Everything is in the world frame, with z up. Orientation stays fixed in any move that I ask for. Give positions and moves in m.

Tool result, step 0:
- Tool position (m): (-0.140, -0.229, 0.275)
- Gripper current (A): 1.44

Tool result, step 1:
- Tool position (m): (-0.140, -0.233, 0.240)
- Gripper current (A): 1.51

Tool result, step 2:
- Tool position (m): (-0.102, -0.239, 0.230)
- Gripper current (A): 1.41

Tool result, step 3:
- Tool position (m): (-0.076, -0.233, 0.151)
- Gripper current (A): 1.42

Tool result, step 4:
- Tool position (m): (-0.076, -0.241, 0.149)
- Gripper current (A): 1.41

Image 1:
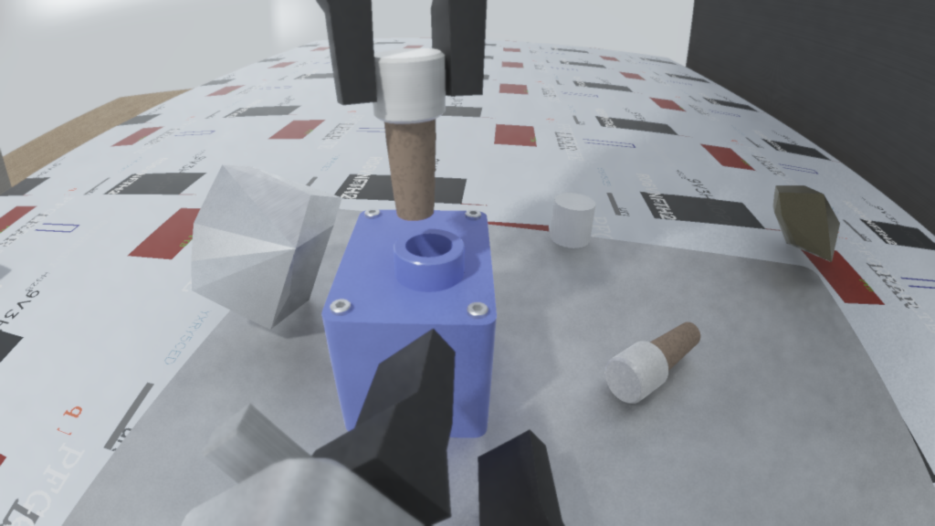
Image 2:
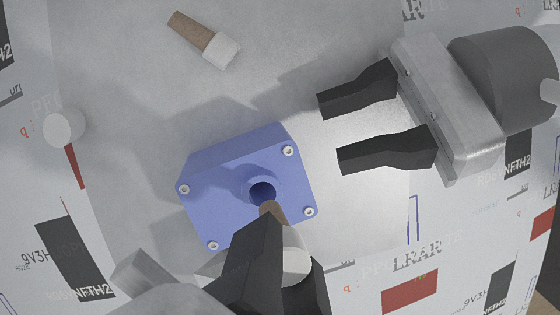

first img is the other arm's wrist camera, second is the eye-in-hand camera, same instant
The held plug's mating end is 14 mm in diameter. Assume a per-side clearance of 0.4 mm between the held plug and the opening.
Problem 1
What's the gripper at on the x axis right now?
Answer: -0.076
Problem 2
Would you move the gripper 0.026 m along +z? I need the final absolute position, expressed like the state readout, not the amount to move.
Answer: (-0.076, -0.241, 0.175)
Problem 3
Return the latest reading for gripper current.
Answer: 1.41 A
